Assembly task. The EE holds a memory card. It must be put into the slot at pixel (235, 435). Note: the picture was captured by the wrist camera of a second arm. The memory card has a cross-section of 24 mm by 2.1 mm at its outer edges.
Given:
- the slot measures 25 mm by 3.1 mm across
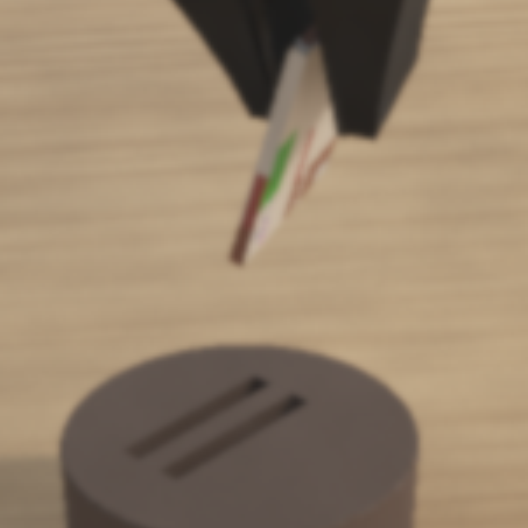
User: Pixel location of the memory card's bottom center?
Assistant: (278, 214)
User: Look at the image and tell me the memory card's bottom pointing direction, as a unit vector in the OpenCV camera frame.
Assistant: [-0.17, 0.53, 0.83]
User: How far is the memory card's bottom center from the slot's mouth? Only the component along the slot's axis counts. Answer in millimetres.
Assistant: 24.0 mm
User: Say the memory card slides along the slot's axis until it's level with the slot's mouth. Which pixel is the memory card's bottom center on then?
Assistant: (276, 376)
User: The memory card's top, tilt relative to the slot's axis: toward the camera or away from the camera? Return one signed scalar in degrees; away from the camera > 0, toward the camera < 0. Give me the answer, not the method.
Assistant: -15
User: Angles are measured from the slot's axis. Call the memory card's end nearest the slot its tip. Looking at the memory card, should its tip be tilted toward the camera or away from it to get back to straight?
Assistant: toward
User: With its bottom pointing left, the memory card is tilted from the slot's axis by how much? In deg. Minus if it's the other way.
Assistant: 13
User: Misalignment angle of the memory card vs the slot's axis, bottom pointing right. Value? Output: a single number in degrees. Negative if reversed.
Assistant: -13
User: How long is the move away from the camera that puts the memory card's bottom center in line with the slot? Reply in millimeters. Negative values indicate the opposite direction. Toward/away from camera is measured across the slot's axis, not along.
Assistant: -14.6
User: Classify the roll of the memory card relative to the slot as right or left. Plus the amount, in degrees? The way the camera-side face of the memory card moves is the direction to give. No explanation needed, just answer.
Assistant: 18° right
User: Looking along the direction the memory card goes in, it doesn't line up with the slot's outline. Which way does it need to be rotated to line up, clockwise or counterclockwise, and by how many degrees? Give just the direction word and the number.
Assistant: clockwise 18
